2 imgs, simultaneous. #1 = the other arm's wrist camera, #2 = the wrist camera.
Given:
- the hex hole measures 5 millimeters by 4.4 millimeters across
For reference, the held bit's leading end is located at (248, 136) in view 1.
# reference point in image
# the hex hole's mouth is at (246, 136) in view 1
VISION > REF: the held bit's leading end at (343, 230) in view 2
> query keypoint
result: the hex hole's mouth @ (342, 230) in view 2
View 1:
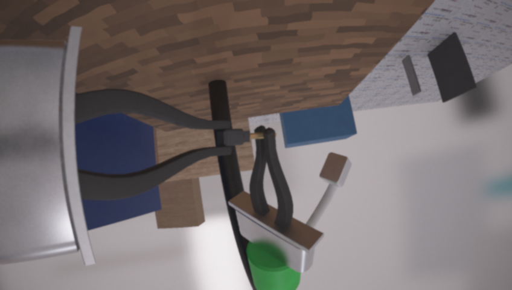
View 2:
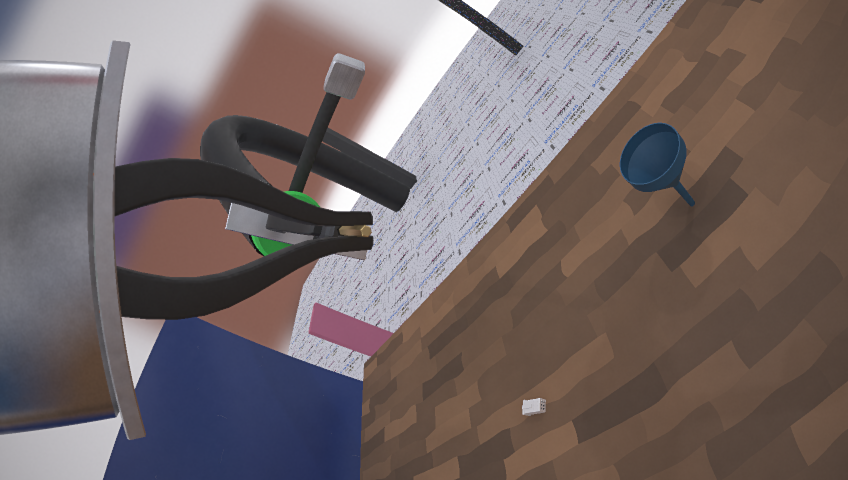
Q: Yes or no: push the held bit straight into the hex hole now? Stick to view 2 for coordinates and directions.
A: Yes. It's lined up and straight, so slide it straight in.
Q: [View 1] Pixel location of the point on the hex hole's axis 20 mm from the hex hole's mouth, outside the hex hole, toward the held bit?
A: (264, 135)
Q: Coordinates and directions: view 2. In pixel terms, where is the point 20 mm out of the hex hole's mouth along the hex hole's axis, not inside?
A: (355, 231)
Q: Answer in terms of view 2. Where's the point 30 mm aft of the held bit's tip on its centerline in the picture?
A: (366, 231)
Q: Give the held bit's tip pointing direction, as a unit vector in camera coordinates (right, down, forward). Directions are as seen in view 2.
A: [-0.47, -0.03, 0.88]
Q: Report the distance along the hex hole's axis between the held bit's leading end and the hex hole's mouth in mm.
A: 1.9 mm
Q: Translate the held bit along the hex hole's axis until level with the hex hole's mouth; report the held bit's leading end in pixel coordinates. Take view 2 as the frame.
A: (342, 230)
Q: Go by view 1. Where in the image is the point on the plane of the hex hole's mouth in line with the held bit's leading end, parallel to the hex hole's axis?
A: (246, 136)
